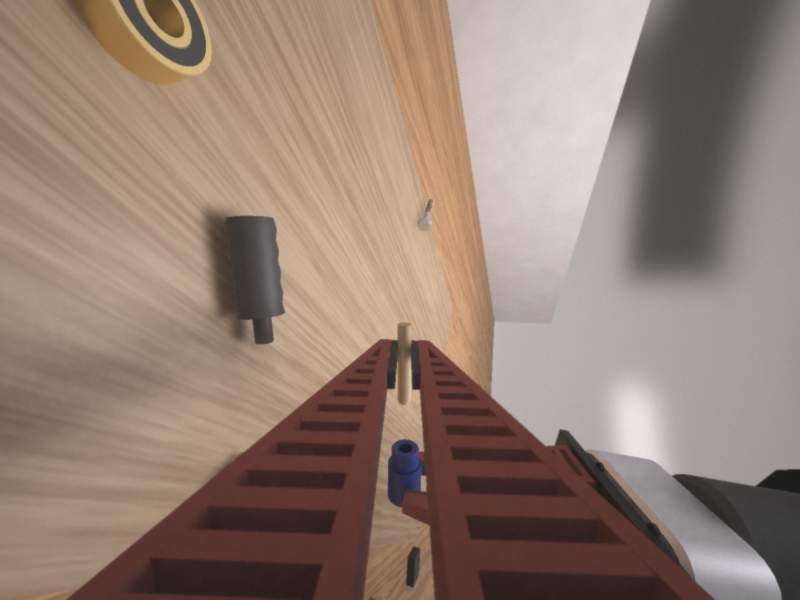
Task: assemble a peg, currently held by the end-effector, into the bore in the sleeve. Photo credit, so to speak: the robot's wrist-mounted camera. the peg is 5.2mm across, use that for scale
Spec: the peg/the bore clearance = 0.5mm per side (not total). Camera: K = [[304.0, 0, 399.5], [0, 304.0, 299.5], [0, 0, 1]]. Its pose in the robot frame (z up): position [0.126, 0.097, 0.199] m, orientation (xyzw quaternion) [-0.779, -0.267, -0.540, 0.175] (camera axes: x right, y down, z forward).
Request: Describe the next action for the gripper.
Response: Shift the peg 0.9 mm right and 9.7 mm farther from the camera. Then push it straight in.
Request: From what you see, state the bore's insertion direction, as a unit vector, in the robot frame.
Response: [0.73, -0.67, -0.07]
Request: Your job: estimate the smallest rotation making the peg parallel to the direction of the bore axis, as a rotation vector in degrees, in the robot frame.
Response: [0, 1, -1]
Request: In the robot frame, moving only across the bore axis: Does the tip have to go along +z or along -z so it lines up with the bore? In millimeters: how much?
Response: 2.3 mm -z
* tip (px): [404, 404]
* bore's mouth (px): [405, 447]
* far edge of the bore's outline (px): [405, 442]
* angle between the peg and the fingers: 90 degrees
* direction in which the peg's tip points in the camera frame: [0.00, 0.98, 0.20]
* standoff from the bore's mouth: 26.6 mm
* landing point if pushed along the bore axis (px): [402, 463]
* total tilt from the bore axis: 1 degree
